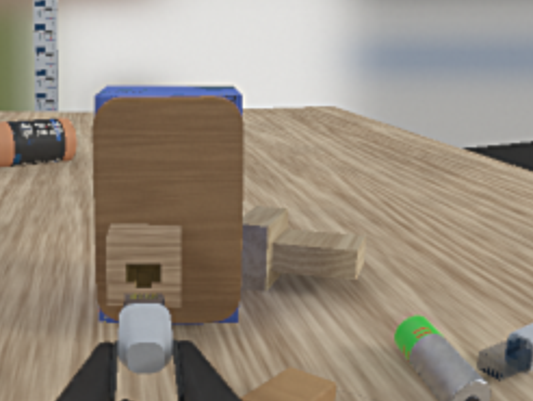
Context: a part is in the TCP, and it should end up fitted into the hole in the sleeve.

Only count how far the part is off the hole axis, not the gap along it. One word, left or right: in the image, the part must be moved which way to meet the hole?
left
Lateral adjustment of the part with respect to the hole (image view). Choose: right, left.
Left
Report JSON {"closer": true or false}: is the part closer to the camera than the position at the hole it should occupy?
{"closer": true}
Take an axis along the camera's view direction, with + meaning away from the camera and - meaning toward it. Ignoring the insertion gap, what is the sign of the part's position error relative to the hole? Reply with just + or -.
-
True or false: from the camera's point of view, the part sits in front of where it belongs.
True
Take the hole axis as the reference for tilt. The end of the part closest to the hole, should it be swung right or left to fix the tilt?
It should be swung right.
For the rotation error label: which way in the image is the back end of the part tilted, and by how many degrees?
Right, 3.7°
